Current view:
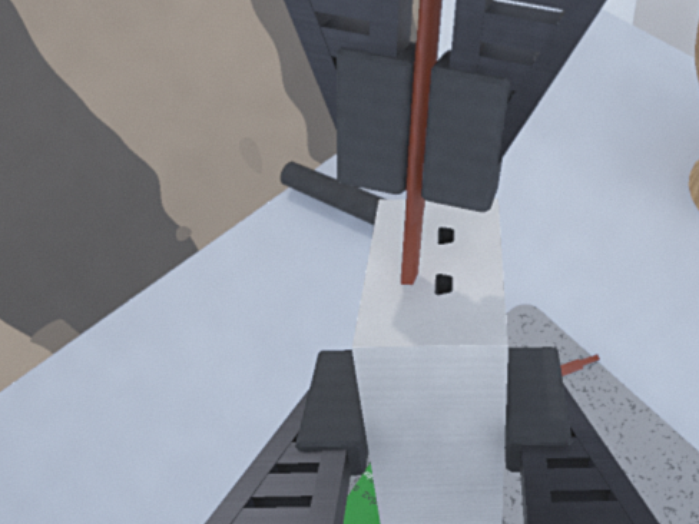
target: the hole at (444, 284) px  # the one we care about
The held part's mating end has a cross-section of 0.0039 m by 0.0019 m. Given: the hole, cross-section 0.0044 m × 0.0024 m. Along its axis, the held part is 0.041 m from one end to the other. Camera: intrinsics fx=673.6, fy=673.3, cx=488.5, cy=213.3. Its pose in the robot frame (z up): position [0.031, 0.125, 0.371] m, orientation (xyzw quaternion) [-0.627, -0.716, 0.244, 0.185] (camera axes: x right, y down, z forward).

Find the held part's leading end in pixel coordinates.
(409,278)

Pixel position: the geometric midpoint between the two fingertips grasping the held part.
(418,185)

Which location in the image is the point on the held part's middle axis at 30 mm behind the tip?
(425,81)

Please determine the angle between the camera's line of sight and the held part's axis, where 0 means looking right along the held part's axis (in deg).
51.4°

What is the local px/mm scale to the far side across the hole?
4.7

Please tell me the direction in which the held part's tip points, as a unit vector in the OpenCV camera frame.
[-0.12, 0.83, 0.54]

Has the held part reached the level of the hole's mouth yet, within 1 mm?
yes

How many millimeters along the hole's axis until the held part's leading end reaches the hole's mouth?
0.3 mm

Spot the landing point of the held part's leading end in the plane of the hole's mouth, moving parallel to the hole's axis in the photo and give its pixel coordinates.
(410,279)

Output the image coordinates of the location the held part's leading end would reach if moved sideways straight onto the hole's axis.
(443,282)

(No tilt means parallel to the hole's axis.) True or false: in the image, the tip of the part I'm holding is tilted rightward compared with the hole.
False

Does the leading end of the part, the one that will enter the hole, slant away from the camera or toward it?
toward

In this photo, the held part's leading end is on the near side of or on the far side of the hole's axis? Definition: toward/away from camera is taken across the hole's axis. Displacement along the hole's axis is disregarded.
far side

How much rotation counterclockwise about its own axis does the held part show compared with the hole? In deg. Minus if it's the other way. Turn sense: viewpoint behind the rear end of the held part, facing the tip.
-12.8

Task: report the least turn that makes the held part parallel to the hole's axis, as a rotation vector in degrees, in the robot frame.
[6, 4, 2]

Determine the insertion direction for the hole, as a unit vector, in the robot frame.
[0.32, 0.00, -0.95]

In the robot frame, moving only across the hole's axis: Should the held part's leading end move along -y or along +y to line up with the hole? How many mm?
+y, 5.0 mm

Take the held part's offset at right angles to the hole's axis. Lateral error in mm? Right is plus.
-4.8 mm

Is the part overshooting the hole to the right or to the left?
left
